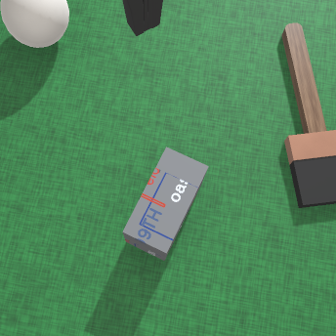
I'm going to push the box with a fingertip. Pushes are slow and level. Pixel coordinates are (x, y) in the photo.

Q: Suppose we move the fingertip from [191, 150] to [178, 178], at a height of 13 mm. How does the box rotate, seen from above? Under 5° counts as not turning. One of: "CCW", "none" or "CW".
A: none
